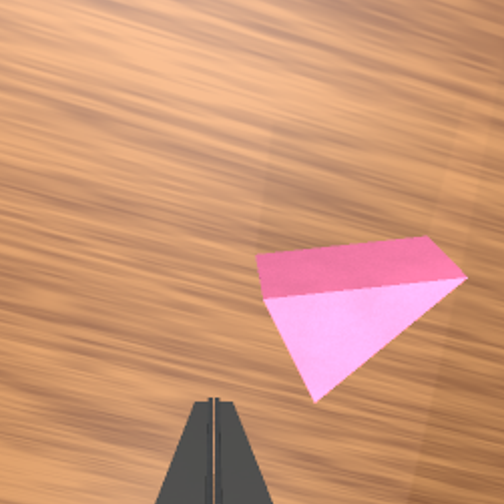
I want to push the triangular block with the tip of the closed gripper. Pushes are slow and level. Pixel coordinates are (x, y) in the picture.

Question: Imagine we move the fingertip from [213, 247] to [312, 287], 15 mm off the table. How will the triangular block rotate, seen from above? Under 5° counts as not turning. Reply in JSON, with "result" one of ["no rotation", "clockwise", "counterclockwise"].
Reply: {"result": "no rotation"}
